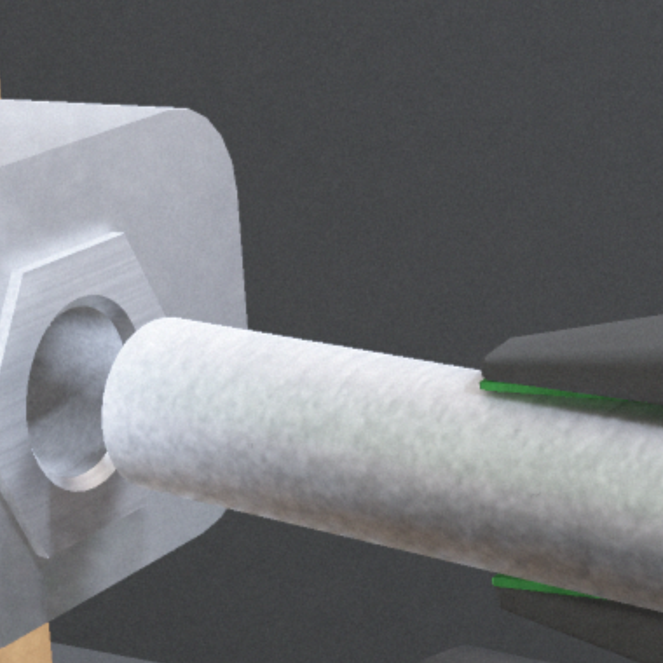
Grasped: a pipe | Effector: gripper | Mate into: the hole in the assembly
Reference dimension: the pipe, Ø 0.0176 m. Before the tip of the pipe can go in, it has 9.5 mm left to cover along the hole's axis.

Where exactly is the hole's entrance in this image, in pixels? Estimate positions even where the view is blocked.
[87, 392]
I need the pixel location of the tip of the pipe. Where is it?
[161, 403]
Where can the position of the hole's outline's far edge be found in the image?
[136, 399]
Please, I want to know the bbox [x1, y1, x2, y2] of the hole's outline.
[34, 307, 137, 478]
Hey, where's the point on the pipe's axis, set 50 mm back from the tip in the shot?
[580, 489]
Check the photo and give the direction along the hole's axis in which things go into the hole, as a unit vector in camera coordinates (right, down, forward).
[-0.80, -0.03, 0.60]
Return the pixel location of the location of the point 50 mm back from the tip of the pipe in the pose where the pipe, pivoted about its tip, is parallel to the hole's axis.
[614, 464]
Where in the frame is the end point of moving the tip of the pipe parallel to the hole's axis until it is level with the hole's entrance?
[87, 393]
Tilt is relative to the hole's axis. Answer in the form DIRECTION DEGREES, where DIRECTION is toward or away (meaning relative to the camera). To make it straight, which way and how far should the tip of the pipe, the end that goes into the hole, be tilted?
toward 6.5
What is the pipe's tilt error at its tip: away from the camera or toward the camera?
The tip is off by 6.5° away from the camera.
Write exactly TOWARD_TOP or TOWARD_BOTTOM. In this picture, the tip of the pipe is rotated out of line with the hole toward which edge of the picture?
TOWARD_TOP
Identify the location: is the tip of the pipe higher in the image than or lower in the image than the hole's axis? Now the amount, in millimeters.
0.0 mm
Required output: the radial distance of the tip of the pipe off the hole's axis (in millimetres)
0.0 mm
